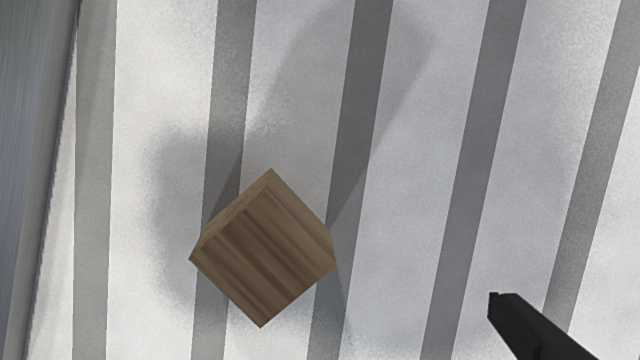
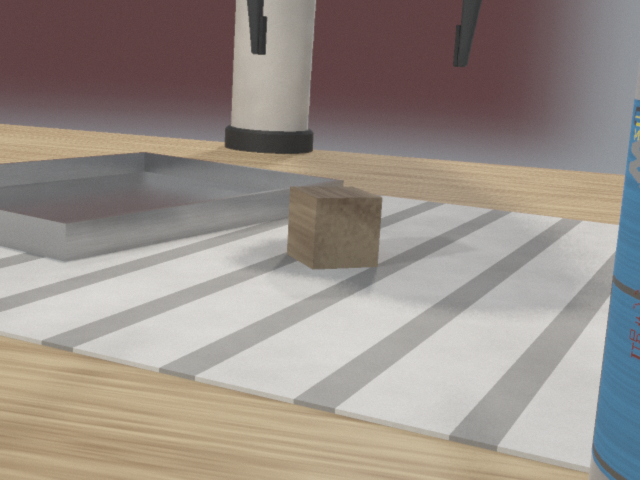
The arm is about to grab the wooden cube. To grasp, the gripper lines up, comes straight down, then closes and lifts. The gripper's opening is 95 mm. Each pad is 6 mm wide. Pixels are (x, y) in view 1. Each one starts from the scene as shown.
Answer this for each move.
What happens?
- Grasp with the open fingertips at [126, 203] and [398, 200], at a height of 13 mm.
It slips out as the fingers close.
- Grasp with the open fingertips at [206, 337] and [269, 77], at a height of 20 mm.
It slips out as the fingers close.
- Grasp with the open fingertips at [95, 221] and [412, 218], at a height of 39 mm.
The fingers miss it, and close on air.
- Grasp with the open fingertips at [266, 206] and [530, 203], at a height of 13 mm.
A finger hits the wooden cube on the way in.
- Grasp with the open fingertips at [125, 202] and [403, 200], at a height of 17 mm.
It slips out as the fingers close.
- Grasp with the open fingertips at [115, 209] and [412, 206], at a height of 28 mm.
A finger catches its edge, and pushes it aside.
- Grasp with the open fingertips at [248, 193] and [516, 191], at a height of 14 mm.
A finger hits the wooden cube on the way in.
